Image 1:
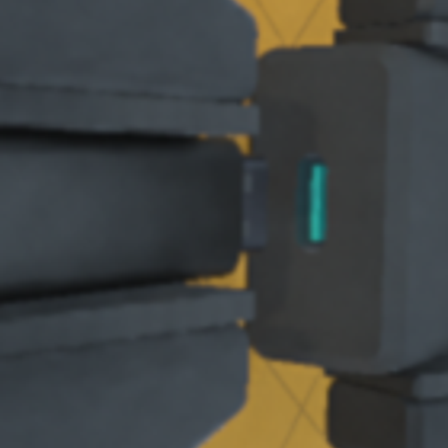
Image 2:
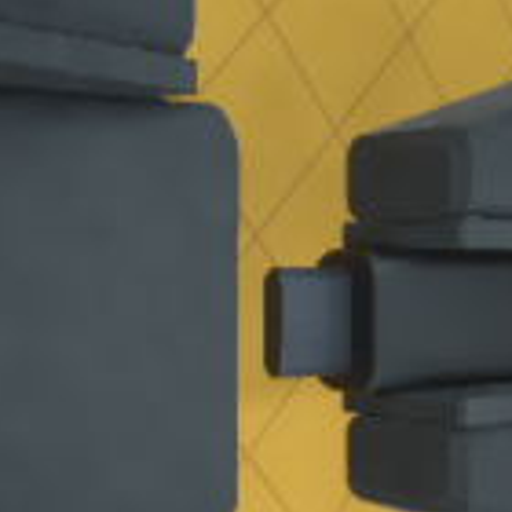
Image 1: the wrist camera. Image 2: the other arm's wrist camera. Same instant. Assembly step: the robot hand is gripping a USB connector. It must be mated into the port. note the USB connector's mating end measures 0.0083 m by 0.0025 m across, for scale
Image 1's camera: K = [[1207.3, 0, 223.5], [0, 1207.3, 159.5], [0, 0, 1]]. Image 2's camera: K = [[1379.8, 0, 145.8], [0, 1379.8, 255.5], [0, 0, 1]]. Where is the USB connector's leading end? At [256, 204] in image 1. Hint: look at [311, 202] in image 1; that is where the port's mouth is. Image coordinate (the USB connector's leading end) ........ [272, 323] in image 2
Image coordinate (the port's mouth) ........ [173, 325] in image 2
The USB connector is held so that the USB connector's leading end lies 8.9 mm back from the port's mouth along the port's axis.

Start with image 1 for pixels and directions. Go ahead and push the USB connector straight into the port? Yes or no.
Yes. It's lined up and straight, so slide it straight in.
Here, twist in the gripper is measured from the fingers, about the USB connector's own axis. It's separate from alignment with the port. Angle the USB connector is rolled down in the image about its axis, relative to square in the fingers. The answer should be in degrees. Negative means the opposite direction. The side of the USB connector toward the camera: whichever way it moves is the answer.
0
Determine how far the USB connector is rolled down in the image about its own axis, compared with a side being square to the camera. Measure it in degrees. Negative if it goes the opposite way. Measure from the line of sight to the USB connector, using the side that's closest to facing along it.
+4
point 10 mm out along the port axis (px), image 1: [249, 204]
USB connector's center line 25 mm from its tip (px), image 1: [51, 211]
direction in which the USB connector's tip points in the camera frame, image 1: [0.57, 0.01, 0.82]
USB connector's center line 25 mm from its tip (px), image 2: [503, 315]
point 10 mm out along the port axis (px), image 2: [283, 322]
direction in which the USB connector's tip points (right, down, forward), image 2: [-0.83, 0.00, -0.56]
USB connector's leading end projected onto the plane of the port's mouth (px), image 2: [173, 326]
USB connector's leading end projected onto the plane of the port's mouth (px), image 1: [310, 202]
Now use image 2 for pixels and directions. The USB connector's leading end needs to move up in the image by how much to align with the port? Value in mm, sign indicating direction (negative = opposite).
0.0
